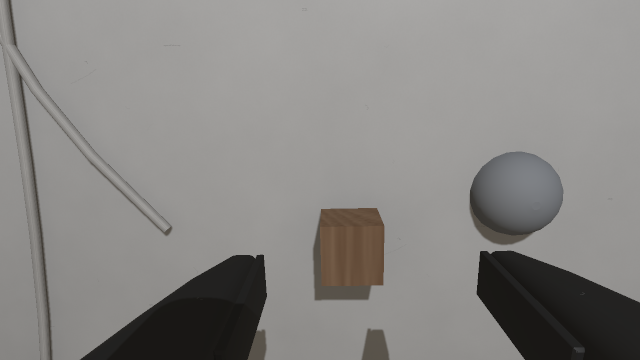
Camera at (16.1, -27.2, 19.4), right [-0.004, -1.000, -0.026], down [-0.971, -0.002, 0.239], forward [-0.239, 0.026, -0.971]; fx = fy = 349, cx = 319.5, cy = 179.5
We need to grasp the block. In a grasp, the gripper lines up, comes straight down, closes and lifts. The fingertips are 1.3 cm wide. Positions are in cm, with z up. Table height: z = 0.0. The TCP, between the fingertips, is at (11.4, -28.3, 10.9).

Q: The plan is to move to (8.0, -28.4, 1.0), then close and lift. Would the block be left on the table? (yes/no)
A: no

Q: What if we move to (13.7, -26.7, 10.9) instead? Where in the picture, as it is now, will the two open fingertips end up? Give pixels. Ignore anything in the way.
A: (199, 196) and (421, 191)

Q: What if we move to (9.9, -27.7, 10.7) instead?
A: (247, 319) and (446, 317)

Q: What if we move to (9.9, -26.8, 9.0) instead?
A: (233, 287) and (403, 285)

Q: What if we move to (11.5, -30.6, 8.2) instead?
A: (345, 236) and (513, 233)

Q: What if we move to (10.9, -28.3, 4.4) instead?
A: (291, 215) and (417, 212)
